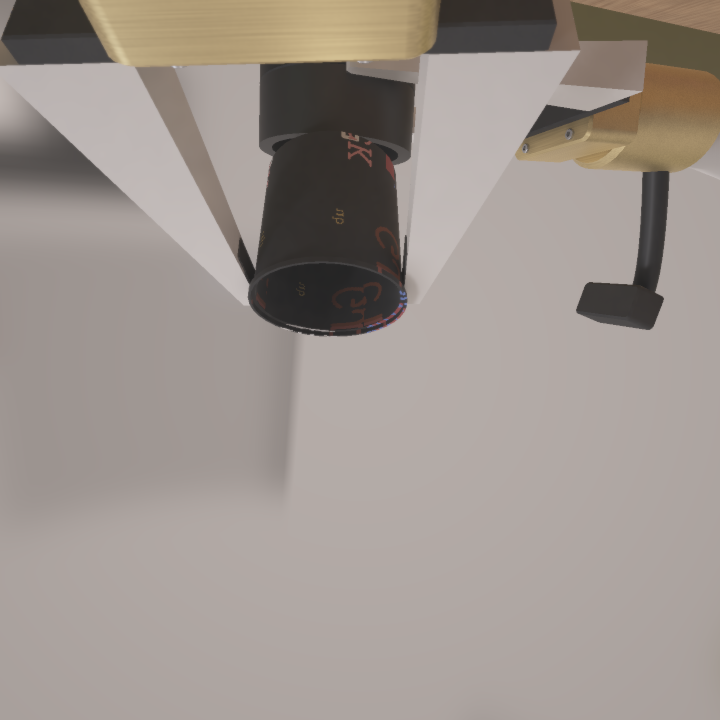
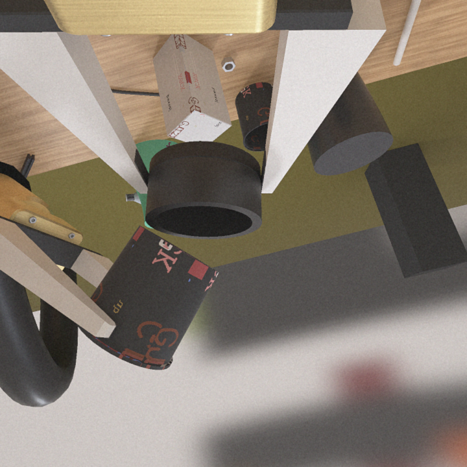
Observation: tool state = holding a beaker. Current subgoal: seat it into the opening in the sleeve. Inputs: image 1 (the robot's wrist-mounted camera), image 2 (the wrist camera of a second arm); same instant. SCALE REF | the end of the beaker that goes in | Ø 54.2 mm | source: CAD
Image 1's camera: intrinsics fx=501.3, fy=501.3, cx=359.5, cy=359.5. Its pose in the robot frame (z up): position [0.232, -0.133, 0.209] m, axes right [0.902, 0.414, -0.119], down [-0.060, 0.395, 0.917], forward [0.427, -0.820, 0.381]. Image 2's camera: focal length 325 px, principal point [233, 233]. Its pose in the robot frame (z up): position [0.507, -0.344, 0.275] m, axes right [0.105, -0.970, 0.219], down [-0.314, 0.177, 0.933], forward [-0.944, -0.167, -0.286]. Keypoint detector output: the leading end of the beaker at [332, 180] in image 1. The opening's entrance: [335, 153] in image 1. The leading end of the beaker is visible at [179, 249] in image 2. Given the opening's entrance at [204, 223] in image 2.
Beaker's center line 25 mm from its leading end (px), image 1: [330, 229]
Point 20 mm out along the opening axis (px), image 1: [333, 199]
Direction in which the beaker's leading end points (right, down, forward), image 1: [0.01, -0.93, 0.36]
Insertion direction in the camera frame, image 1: [0.05, -0.98, -0.18]
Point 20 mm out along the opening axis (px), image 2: [203, 256]
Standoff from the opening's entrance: 14.4 mm
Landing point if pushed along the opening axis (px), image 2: [181, 226]
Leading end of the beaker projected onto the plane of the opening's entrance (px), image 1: [334, 145]
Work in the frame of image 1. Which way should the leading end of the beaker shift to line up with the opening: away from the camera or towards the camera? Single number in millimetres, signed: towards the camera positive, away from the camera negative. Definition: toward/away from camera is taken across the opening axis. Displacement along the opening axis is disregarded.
-15.5
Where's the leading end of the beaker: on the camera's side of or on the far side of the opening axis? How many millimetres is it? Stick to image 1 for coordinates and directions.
15.5 mm to the camera's side
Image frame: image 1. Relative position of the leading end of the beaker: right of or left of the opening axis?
Left
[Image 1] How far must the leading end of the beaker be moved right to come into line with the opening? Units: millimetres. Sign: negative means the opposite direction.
0.8
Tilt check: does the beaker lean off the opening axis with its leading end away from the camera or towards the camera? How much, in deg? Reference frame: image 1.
32° away
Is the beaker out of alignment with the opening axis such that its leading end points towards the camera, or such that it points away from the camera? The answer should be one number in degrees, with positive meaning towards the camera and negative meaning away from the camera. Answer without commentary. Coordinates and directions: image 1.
-32
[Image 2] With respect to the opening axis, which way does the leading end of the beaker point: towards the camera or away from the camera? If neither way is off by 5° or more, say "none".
Towards
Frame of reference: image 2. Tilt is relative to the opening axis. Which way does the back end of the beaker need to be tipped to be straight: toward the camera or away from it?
The back end needs to be tipped toward the camera.
